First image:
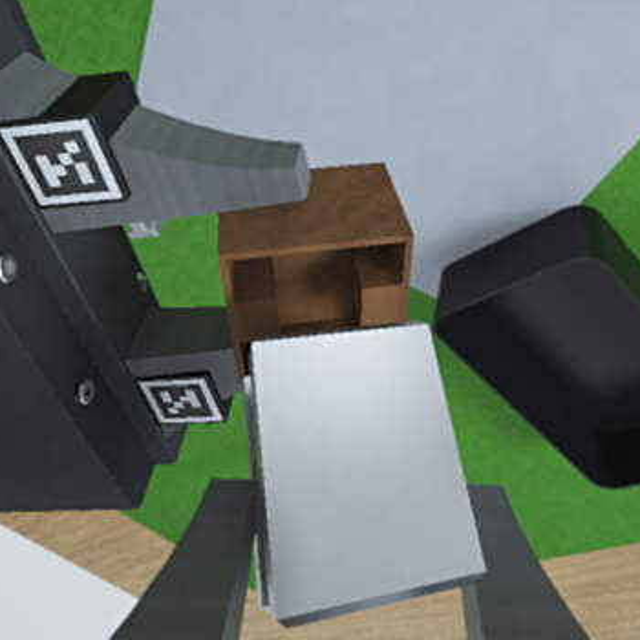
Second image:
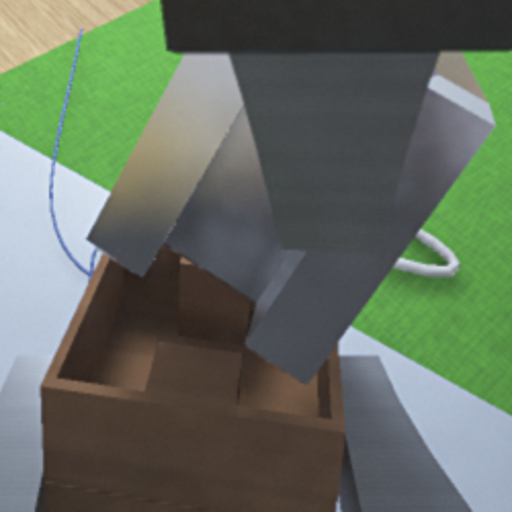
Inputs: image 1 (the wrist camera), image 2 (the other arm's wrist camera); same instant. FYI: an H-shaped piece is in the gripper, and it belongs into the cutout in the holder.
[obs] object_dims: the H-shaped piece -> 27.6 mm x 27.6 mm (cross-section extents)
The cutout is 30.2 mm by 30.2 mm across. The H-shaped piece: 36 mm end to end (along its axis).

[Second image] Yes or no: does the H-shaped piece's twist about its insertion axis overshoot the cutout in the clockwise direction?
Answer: Yes
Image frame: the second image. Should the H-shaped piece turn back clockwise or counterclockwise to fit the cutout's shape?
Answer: counterclockwise
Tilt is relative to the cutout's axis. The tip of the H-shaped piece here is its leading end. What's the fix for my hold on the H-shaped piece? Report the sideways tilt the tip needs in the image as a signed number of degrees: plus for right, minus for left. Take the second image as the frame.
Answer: 25.1°
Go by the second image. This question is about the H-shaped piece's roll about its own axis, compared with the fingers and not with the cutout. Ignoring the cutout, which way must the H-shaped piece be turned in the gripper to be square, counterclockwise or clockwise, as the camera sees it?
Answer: It must be turned counterclockwise in the gripper.
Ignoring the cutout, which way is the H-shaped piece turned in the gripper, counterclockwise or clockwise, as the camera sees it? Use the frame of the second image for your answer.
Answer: It's turned clockwise in the gripper.
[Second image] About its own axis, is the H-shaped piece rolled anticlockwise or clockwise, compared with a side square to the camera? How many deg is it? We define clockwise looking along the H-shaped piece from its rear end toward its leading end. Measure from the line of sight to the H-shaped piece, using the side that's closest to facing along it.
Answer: Anticlockwise, 4.4 degrees
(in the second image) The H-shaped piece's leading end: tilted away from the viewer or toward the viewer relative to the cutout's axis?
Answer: Away
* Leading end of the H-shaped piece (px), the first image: (326, 351)
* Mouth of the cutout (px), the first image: (320, 313)
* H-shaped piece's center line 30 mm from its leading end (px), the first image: (356, 551)
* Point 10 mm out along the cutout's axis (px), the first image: (328, 357)
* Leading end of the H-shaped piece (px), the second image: (217, 251)
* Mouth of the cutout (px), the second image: (208, 304)
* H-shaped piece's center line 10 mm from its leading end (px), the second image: (255, 190)
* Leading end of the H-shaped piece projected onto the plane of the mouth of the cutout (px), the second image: (215, 304)
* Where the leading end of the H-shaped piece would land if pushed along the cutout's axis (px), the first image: (320, 317)
